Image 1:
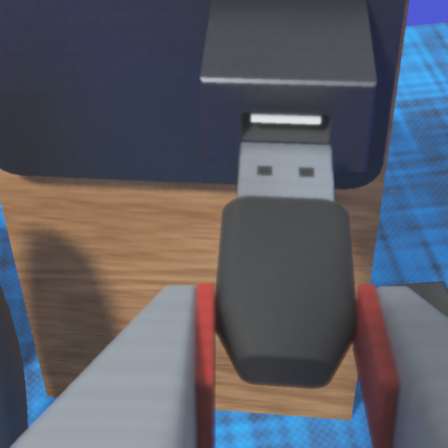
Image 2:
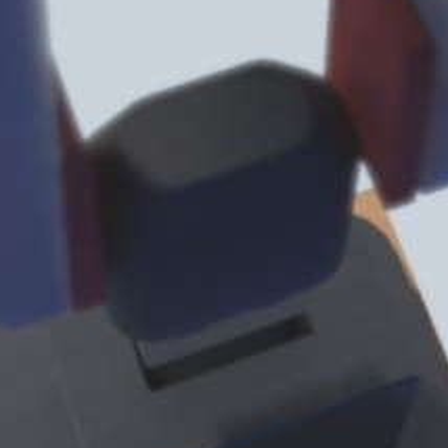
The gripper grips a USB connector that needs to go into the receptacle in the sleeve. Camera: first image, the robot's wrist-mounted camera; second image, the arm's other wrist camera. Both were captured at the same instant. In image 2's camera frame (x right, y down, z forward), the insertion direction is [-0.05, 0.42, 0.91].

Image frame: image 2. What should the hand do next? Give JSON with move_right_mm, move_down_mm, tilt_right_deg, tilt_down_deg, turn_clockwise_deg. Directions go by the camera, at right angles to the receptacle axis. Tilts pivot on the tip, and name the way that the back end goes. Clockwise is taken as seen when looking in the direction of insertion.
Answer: {"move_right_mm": 0.0, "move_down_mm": 0.0, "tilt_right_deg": 0, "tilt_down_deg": 0, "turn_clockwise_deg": 0}
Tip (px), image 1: [285, 155]
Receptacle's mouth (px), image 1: [285, 127]
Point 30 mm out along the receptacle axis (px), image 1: [283, 298]
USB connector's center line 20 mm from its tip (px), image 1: [284, 269]
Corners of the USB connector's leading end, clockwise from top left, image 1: [240, 141], [331, 144], [329, 169], [240, 166]
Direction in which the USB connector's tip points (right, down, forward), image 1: [0.12, -0.61, 0.79]
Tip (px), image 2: [221, 307]
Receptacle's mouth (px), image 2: [222, 329]
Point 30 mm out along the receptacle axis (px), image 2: [214, 186]
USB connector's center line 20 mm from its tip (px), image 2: [218, 211]
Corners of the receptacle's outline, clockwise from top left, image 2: [126, 328], [293, 267], [318, 331], [149, 394]
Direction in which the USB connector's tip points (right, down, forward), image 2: [-0.05, 0.42, 0.91]
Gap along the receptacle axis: 5.8 mm
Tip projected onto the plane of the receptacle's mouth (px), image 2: [223, 330]
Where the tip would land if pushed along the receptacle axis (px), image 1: [285, 128]
